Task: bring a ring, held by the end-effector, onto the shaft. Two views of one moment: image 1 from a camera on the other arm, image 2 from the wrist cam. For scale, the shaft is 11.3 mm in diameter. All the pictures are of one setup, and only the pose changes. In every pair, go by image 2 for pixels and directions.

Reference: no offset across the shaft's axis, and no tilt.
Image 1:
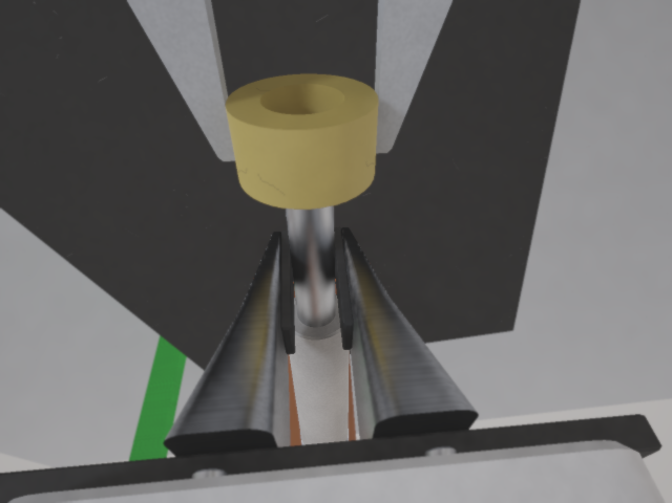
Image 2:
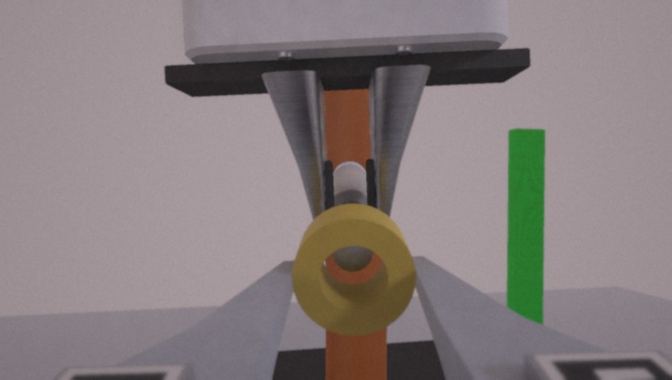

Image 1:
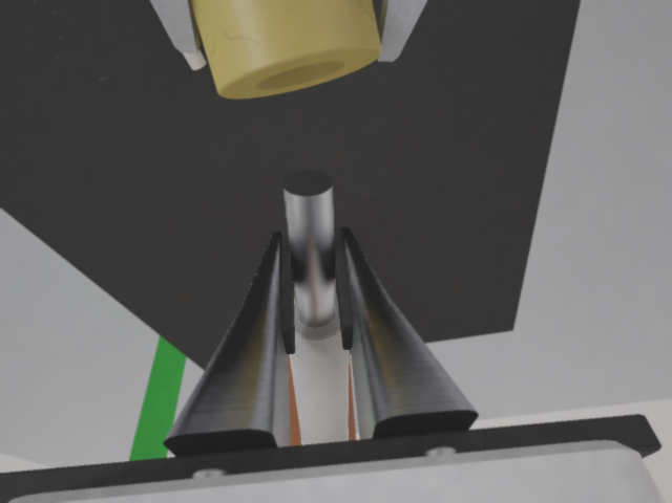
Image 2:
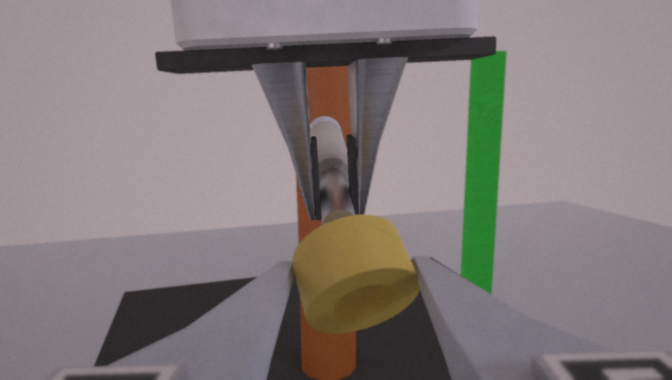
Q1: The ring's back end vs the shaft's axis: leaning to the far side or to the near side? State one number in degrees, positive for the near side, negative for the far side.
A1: -28
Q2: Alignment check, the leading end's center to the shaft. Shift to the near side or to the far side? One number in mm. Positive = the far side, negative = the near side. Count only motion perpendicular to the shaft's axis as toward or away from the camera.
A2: 4
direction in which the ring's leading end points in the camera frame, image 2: [-0.27, -0.72, 0.64]
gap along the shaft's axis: 24 mm

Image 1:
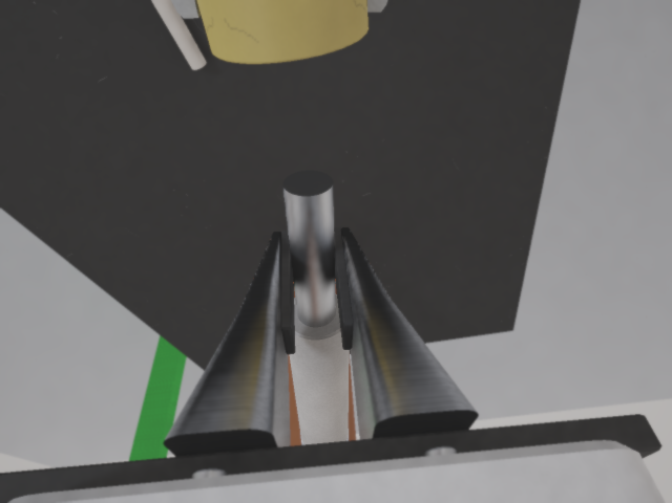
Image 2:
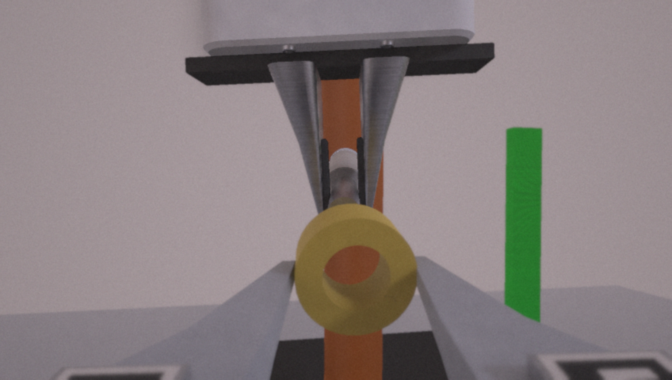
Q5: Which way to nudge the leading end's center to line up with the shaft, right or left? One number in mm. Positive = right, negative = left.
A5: -2
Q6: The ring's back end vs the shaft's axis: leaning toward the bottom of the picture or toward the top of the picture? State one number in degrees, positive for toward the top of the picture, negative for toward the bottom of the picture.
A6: 0
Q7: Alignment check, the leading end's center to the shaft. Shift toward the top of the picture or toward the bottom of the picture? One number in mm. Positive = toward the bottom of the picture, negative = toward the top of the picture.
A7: -5
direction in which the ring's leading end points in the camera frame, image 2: [-0.07, -0.19, 0.98]
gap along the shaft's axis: 29 mm

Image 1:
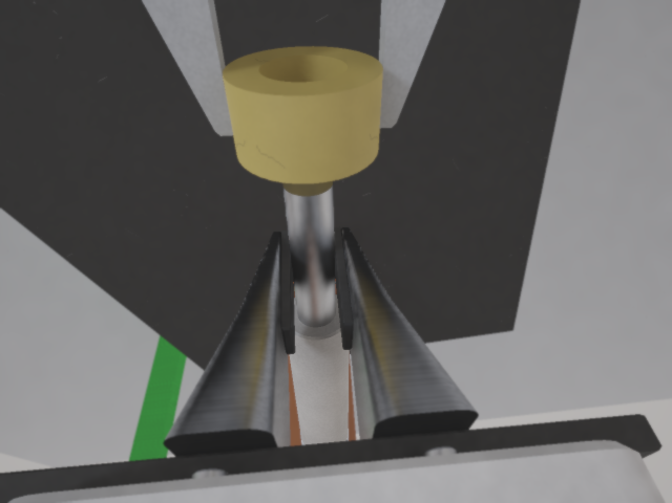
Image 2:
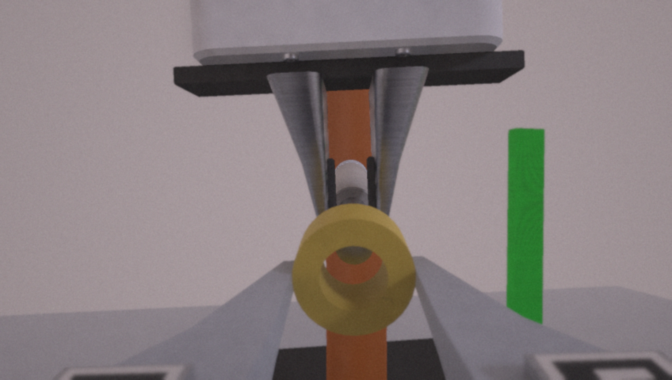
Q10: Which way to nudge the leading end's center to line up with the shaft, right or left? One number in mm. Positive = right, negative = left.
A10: 1
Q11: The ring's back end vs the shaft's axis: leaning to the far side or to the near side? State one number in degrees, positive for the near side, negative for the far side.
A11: 0
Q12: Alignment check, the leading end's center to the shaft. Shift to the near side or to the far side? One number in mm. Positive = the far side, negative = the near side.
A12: 0
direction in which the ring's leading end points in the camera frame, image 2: [0.02, -0.20, 0.98]
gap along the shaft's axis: 8 mm

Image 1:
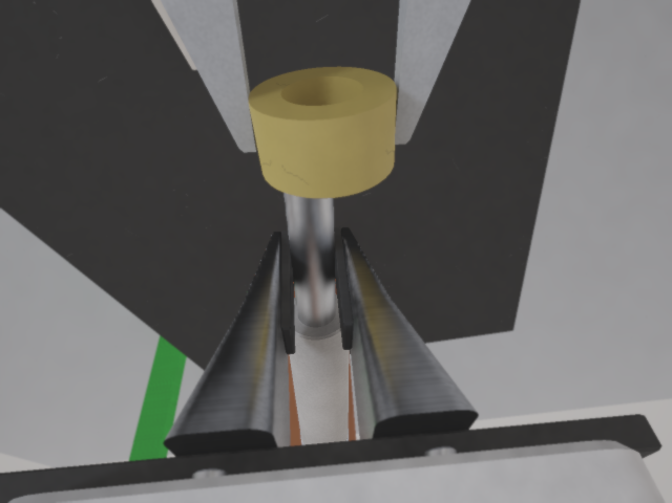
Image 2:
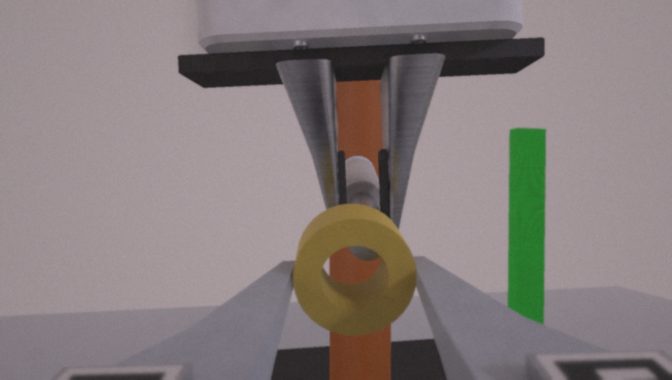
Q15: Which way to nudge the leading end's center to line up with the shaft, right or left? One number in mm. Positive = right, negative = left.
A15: 5
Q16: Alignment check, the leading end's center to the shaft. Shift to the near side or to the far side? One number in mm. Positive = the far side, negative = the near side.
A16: -3
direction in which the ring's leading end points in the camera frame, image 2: [-0.03, -0.20, 0.98]
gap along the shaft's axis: 3 mm

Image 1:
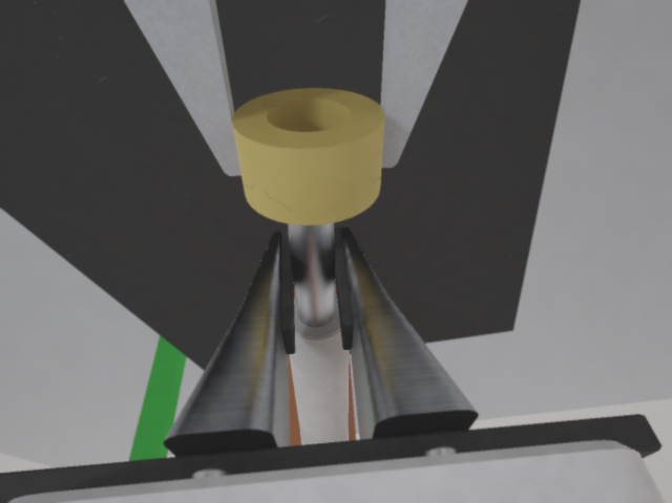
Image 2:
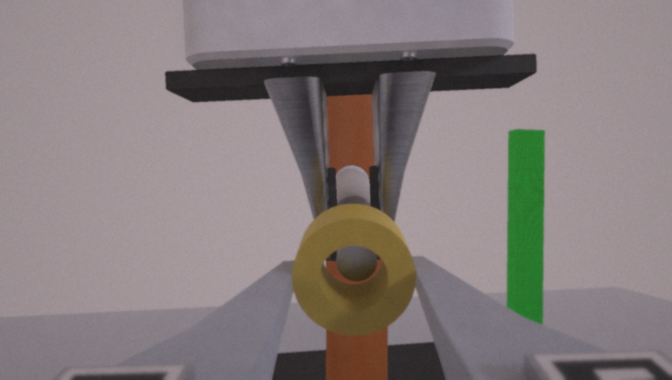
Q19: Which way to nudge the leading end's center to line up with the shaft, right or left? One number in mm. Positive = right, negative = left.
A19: 1
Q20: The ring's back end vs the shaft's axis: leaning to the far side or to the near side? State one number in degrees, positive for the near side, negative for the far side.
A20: 0
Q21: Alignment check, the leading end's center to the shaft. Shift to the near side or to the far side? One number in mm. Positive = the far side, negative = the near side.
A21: 2
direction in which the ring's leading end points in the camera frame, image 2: [0.02, -0.20, 0.98]
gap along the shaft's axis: 0 mm
